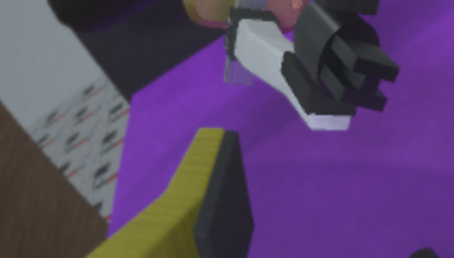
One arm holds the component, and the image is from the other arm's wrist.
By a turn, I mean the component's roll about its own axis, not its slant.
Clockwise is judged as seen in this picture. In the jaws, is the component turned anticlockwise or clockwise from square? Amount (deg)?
clockwise, 10 degrees
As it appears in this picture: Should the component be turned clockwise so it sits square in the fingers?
no
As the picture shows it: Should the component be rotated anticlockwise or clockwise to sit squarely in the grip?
anticlockwise
